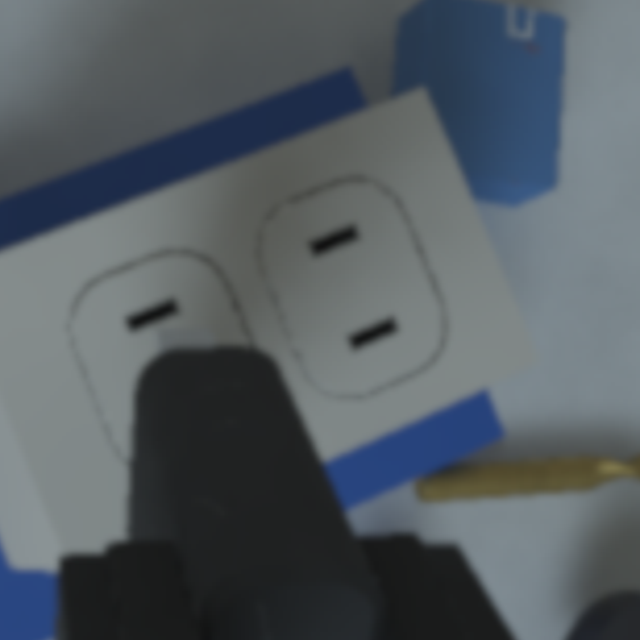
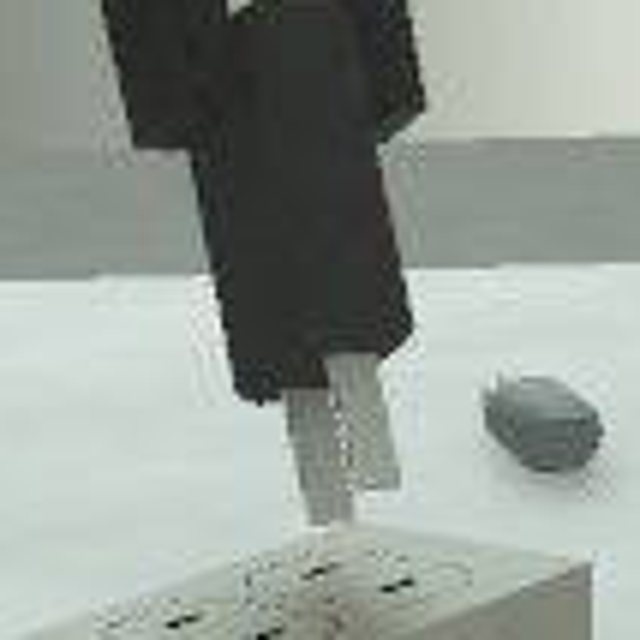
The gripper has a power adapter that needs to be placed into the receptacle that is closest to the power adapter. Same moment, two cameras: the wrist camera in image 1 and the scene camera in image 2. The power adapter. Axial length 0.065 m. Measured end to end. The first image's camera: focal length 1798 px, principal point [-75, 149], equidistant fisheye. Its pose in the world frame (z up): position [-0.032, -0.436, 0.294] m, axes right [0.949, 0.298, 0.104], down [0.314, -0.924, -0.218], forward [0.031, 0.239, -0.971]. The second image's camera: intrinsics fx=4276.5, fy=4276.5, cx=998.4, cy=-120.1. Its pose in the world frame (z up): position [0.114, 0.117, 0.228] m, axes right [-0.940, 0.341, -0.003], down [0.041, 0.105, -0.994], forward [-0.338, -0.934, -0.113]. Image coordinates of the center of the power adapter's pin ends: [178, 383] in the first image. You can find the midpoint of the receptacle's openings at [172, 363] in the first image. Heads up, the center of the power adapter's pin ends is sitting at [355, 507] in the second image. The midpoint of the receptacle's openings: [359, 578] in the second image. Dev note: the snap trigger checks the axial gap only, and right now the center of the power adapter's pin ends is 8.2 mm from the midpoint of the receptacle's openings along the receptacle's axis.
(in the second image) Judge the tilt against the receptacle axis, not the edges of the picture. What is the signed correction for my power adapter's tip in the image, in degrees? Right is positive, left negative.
-10.2°

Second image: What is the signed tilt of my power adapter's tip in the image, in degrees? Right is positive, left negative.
10.2°

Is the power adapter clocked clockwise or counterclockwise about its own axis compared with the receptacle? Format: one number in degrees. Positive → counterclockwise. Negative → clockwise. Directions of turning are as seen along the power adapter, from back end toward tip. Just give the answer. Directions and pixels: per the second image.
-20.2

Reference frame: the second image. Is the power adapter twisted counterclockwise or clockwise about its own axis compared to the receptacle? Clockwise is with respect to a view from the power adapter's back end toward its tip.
clockwise

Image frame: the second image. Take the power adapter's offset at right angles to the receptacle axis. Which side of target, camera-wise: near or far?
Far.

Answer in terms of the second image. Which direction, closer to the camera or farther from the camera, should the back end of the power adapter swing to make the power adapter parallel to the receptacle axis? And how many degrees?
29.5 degrees closer

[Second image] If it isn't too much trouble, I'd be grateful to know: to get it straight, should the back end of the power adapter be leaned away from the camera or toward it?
Toward

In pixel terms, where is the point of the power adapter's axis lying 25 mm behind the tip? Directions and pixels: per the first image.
[212, 485]

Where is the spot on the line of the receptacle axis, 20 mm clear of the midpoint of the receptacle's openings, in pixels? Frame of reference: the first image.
[214, 344]

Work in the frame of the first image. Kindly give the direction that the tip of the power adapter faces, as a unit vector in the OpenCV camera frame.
[-0.01, -0.31, 0.95]

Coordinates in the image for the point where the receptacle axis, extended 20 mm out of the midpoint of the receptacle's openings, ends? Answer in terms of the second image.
[356, 421]

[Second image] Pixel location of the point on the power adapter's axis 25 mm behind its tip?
[316, 319]

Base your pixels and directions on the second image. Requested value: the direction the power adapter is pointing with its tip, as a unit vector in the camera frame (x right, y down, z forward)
[0.25, 0.90, -0.35]

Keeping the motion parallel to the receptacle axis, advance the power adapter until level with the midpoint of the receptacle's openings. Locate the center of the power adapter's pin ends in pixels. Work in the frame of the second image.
[356, 571]

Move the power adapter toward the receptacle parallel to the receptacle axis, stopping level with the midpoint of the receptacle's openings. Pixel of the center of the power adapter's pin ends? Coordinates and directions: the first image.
[162, 389]
